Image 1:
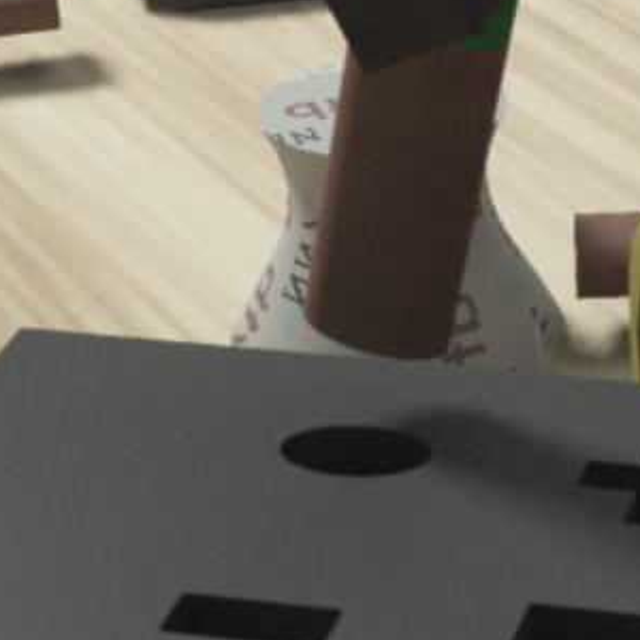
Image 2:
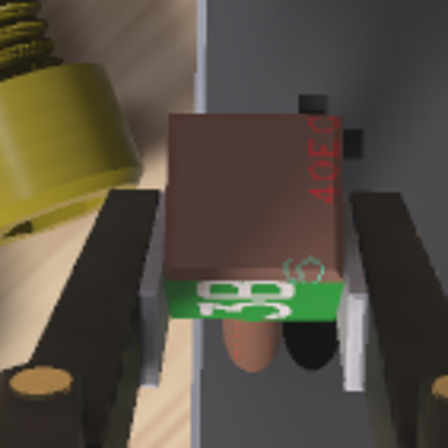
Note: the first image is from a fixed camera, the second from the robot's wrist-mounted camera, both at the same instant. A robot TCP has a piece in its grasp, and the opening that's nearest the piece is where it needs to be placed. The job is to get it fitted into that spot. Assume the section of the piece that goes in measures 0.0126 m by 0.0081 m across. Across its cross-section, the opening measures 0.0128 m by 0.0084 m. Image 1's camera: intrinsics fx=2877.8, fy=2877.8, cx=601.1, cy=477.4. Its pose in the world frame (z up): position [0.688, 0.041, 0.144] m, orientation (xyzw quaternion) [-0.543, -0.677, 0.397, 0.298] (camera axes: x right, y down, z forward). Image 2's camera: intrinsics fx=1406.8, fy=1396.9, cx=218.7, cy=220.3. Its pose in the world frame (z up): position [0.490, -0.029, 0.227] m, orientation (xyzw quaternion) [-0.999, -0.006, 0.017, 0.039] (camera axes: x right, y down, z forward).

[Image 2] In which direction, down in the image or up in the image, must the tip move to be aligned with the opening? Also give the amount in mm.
0.2 mm up
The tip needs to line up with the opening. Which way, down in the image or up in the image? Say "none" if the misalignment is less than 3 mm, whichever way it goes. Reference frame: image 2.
none
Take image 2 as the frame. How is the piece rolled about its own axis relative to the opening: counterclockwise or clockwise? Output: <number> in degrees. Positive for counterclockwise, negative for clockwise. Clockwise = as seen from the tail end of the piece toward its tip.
0
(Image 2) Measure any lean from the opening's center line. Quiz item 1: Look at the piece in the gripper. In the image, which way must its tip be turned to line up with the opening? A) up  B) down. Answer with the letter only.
A
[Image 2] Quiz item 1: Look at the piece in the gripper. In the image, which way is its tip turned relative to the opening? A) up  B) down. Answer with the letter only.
B
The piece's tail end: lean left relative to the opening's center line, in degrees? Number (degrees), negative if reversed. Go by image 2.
-1
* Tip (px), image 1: x=376, y=328
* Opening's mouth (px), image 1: x=355, y=450
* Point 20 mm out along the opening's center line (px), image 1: x=337, y=228
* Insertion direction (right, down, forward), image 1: [0.03, 0.86, 0.51]
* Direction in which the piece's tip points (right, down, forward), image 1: [-0.20, 0.81, 0.55]
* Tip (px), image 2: x=252, y=326
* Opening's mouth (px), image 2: x=312, y=325
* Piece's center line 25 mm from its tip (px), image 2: x=253, y=278
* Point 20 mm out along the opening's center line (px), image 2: x=317, y=324
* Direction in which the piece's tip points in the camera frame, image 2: [0.02, 0.31, 0.95]
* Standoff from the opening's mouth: 6.9 mm
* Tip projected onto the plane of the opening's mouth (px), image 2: x=253, y=327
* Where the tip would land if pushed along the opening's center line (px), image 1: x=381, y=401
